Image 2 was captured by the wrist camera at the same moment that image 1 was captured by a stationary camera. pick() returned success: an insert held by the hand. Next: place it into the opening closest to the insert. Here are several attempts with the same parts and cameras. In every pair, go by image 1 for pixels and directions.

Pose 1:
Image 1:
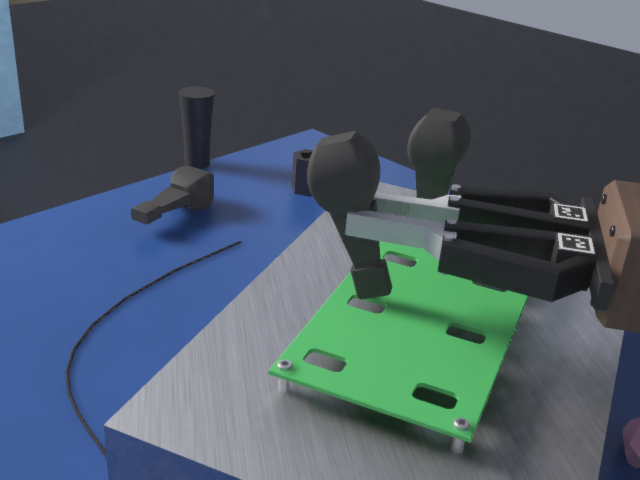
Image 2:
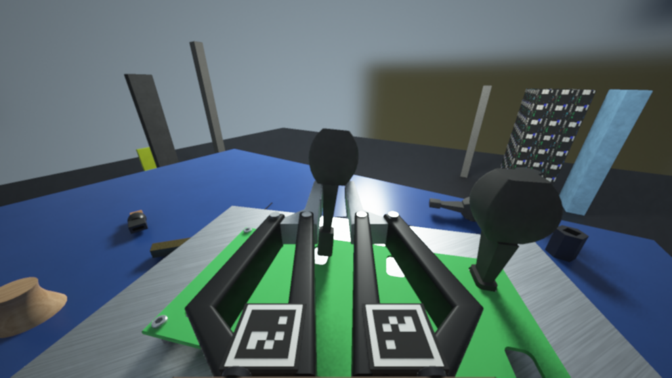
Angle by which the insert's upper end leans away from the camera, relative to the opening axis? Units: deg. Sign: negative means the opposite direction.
+7.4

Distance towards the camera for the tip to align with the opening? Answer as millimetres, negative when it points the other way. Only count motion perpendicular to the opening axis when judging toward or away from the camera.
+3.2

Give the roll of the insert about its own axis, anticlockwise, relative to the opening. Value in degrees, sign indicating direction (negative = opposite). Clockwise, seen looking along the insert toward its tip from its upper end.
+12.2

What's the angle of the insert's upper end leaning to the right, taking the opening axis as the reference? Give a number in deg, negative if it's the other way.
-19.2

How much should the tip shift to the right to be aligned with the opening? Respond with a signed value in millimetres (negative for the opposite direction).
-3.6

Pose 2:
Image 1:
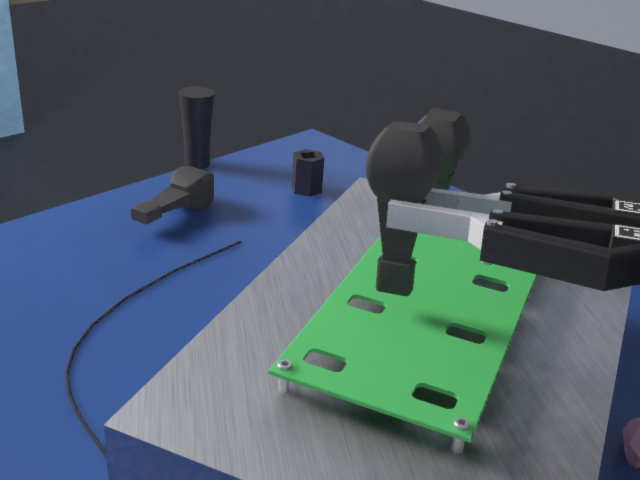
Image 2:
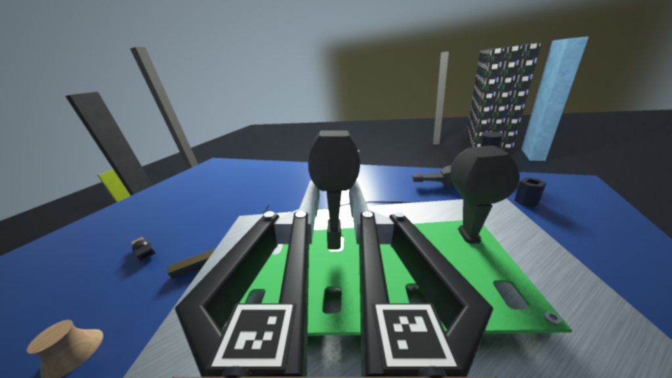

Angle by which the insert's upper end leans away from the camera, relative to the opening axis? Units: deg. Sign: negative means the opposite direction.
+8.0

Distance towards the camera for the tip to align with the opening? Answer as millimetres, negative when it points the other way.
-3.2

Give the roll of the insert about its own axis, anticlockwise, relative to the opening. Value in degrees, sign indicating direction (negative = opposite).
+3.5

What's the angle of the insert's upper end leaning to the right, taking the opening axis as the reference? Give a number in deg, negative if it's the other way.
-2.2

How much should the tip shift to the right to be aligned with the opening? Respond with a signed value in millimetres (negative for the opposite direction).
-12.7

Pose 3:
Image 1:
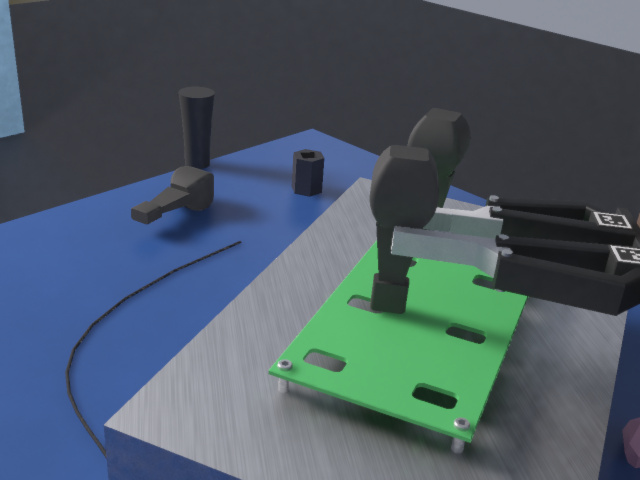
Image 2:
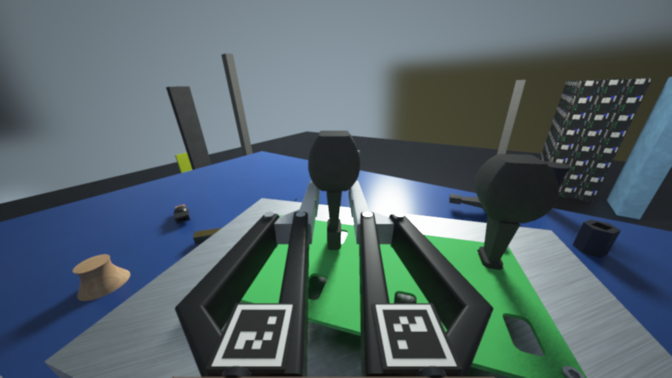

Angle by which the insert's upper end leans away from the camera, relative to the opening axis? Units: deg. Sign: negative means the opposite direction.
+2.6

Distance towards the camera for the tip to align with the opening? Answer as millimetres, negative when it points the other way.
-3.4

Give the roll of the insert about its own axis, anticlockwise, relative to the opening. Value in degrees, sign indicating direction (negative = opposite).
+17.5

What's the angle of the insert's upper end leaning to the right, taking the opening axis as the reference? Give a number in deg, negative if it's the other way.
+0.7

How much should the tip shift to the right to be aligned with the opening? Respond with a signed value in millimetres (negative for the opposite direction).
-10.5
